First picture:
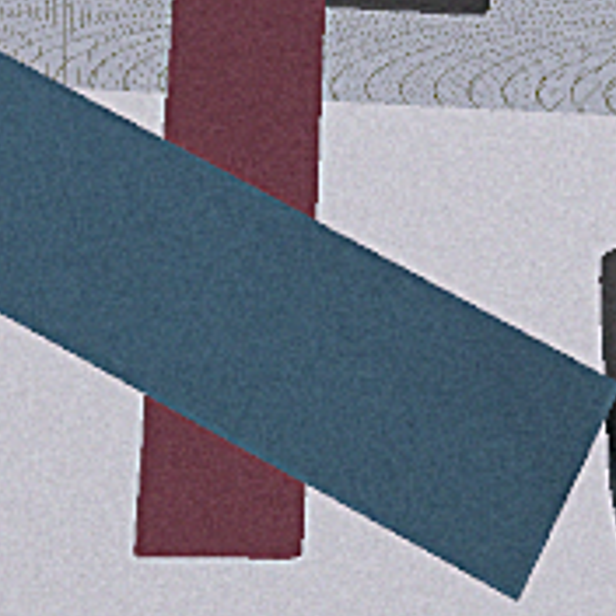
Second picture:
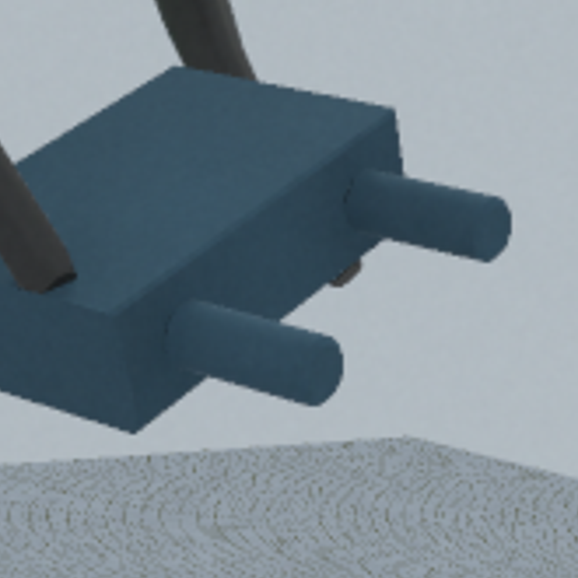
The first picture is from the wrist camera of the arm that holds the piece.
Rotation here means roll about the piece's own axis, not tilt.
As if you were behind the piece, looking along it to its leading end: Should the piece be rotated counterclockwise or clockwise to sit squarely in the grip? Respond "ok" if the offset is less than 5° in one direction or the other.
counterclockwise

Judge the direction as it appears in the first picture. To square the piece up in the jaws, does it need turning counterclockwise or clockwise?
counterclockwise

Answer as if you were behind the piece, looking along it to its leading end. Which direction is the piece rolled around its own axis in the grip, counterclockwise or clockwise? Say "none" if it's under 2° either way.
clockwise
